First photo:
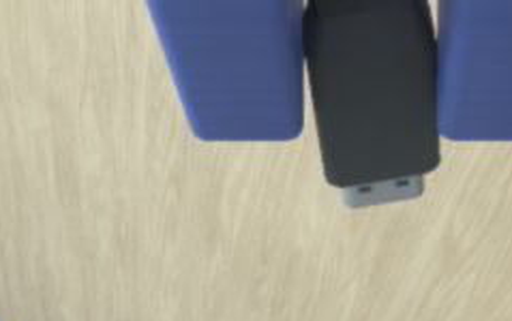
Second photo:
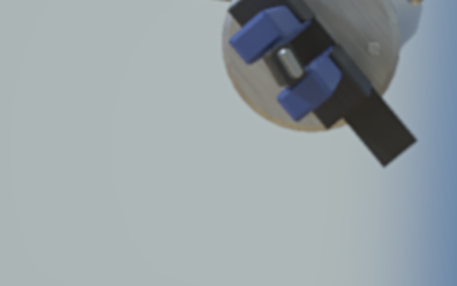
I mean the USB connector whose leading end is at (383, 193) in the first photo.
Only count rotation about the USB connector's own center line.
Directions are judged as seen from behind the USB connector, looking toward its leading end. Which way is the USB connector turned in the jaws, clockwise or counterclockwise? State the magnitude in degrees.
9 deg counterclockwise

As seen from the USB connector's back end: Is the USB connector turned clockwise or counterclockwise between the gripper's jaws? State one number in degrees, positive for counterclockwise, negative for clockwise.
9

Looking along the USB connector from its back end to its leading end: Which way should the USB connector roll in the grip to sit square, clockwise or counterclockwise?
clockwise

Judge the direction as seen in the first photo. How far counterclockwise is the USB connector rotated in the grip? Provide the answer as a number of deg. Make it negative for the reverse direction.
9
